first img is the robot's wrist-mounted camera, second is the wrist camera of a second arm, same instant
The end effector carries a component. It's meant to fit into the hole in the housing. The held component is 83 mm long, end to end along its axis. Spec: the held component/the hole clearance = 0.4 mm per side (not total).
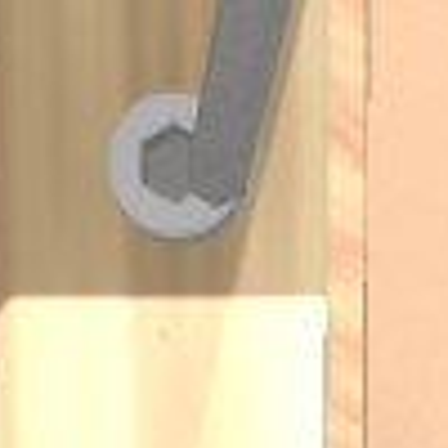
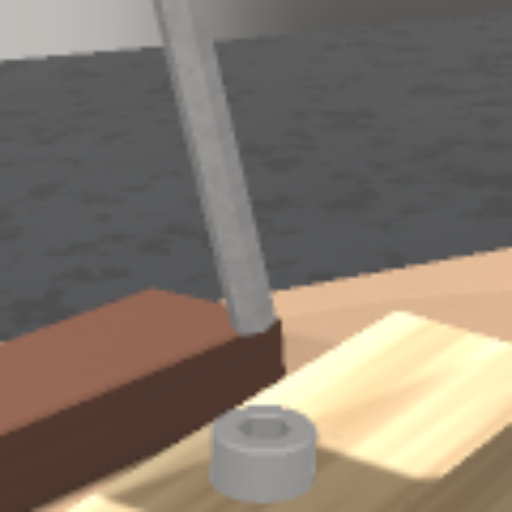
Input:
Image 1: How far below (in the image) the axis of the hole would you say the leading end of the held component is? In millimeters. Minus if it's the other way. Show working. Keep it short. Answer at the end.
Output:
Tip at (216, 178), hole at (174, 162)
Gap along the axis ≈ 8.7 mm
Pushed straight in, it lands at (222, 196)
Its miss has a component of 34.3 px toward the bottom of the picture
Scale that way ≈ 15.1 px/mm
Offset = 34.3 / 15.1 = 2.3 mm
Answer: 2.3

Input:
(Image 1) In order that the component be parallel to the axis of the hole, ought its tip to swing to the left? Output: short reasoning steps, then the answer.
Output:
Tip at (216, 178)
20 mm back along its center line: (244, 48)
If it were straight, that would be at (199, 130)
The difference has a component of 44.6 px to the right
At about 16.48 px/mm, that's 44.6 / 16.48 = 2.7 mm
Its back end leans asin(2.7 / 20) = 8° that way, so its tip points to the left
Answer: No

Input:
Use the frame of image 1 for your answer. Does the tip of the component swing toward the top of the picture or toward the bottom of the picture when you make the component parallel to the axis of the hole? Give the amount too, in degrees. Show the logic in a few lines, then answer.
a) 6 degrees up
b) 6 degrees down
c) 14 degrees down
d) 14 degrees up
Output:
Tip at (216, 178)
20 mm back along its center line: (244, 48)
If it were straight, that would be at (199, 130)
The difference has a component of 84.5 px toward the top of the picture
At about 17.58 px/mm, that's 84.5 / 17.58 = 4.8 mm
Its back end leans asin(4.8 / 20) = 14° that way, so its tip points toward the bottom of the picture
Answer: d

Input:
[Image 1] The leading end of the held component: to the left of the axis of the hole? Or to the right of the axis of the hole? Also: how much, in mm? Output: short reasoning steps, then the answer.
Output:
Tip at (216, 178), hole at (174, 162)
Gap along the axis ≈ 8.7 mm
Pushed straight in, it lands at (222, 196)
Its miss has a component of 47.5 px to the right
Scale that way ≈ 14.24 px/mm
Offset = 47.5 / 14.24 = 3.3 mm
Answer: 3.3 mm right

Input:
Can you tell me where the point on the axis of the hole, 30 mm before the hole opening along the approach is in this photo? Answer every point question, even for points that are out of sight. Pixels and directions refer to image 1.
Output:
(142, 86)

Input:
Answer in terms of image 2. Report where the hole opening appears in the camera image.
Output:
(265, 426)

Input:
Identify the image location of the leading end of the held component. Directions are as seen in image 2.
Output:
(254, 324)

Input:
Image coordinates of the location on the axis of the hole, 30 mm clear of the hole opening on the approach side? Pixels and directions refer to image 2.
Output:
(283, 124)

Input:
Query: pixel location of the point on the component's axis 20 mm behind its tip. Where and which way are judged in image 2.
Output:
(210, 138)

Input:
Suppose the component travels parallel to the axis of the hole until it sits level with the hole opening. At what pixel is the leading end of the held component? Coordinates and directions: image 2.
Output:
(249, 408)
